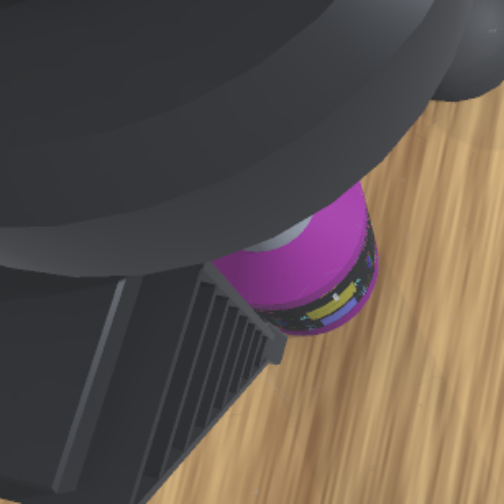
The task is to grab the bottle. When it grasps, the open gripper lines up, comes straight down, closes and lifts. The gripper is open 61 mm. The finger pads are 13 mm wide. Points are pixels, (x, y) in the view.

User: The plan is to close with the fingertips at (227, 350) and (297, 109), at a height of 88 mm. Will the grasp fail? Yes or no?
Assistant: No
